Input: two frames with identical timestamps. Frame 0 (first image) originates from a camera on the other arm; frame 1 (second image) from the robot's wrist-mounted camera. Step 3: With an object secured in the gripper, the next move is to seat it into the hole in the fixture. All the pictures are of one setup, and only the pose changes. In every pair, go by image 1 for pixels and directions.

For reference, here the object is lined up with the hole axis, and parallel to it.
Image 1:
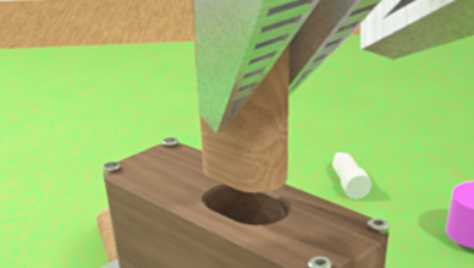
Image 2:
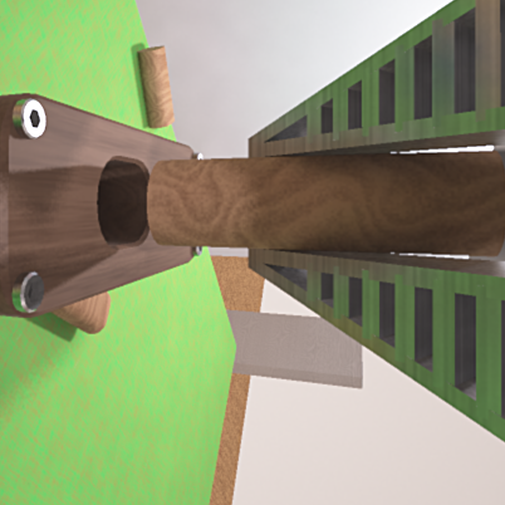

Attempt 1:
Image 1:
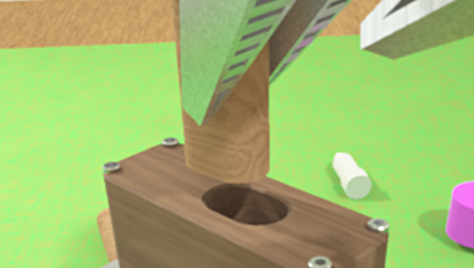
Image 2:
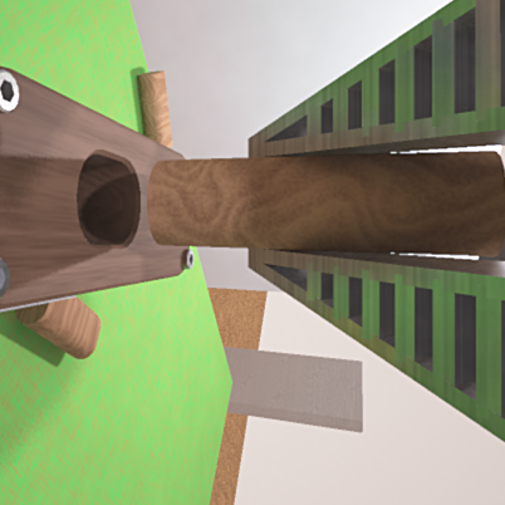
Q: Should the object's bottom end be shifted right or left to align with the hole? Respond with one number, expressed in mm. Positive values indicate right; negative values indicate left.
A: 6
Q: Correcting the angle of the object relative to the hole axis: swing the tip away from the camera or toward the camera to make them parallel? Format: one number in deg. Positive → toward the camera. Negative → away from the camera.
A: 0.0
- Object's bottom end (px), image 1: (227, 165)
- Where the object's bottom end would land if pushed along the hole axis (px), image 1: (228, 196)

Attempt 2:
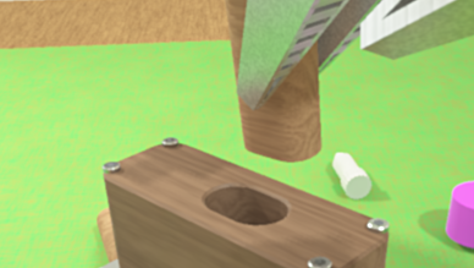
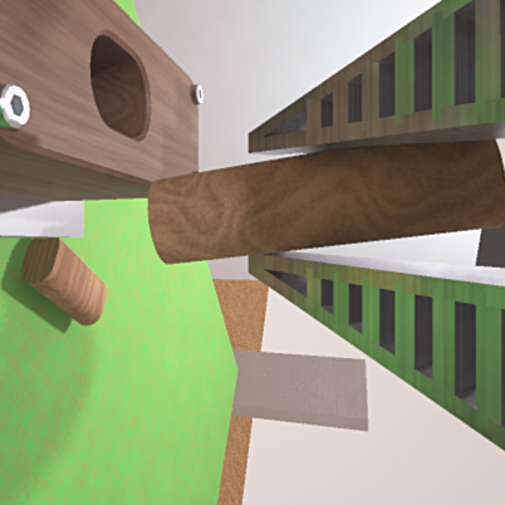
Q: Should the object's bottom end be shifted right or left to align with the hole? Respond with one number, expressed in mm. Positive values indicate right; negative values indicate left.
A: -13
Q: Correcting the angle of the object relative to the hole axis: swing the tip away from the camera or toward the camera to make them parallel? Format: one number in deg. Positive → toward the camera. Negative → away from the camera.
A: 4.6
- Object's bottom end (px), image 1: (282, 145)
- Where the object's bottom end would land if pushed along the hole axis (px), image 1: (282, 164)

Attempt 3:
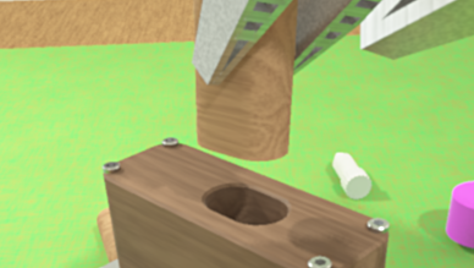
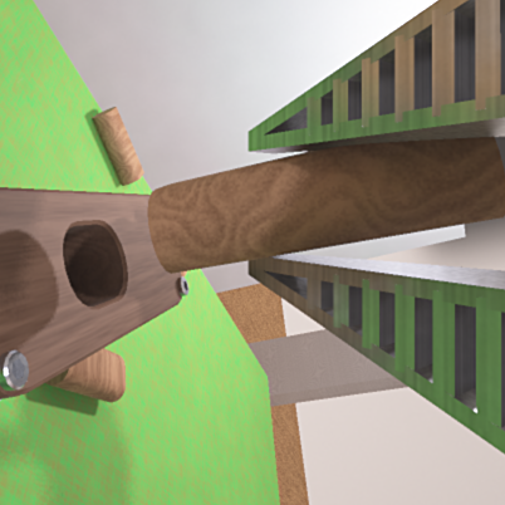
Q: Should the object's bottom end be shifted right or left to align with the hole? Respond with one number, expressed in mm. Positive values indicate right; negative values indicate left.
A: 1
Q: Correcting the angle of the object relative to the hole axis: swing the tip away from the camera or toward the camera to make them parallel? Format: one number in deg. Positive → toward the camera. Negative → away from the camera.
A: -2.7
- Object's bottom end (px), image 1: (242, 145)
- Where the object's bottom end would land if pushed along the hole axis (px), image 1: (244, 209)

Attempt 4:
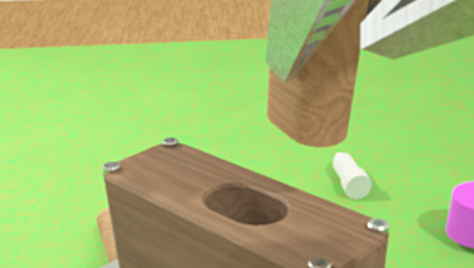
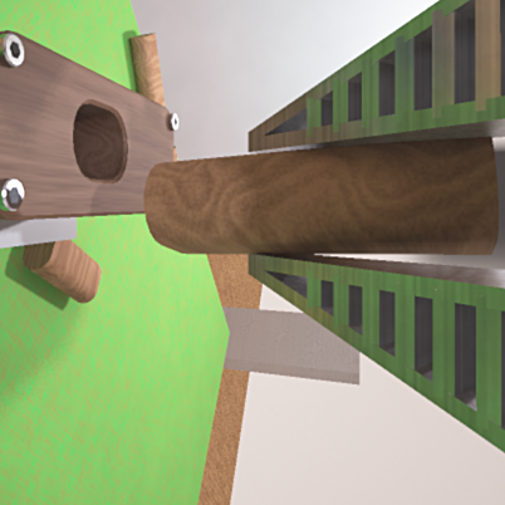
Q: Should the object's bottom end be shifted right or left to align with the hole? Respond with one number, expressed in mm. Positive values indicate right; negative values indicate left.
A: -20
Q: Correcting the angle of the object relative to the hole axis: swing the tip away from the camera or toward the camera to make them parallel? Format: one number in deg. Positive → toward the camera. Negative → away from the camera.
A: 6.9
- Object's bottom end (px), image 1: (306, 123)
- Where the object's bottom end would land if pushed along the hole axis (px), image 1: (304, 192)
